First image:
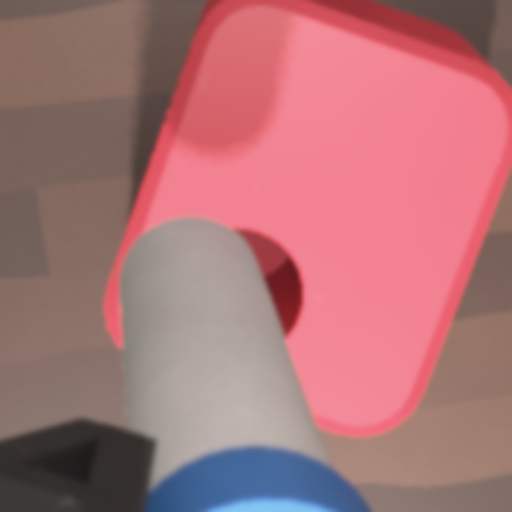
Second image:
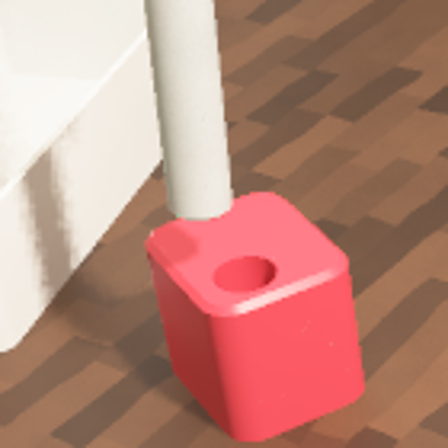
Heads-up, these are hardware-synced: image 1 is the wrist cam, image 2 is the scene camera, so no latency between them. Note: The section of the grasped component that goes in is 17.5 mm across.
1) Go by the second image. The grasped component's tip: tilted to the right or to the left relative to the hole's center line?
Left
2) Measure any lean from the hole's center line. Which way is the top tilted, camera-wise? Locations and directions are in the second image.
Away from the camera.
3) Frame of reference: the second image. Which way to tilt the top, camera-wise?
Toward the camera.
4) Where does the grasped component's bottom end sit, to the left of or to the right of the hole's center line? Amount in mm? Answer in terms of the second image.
8.6 mm left
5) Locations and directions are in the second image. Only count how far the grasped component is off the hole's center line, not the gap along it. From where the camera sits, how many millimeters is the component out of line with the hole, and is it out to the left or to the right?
8.6 mm, to the left
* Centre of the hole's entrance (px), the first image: [236, 294]
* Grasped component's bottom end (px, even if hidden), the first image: [189, 283]
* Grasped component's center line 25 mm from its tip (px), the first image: [201, 338]
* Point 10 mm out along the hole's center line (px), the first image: [235, 312]
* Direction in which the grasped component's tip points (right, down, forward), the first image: [-0.09, -0.20, 0.98]
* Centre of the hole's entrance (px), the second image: [245, 274]
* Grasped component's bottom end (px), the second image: [200, 207]
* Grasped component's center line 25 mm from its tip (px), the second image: [191, 123]
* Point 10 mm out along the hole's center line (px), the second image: [239, 244]
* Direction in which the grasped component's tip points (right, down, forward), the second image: [-0.03, 0.80, 0.60]
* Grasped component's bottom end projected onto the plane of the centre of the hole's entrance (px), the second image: [214, 275]
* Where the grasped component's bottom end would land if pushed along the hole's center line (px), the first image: [195, 244]
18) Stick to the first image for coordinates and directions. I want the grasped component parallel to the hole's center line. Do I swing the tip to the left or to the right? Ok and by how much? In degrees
5 degrees right
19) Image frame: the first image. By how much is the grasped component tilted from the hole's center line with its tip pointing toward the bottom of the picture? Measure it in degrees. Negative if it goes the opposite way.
-1
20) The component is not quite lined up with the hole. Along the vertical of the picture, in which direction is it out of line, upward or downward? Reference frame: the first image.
Upward
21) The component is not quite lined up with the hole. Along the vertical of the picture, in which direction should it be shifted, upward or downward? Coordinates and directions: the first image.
Downward
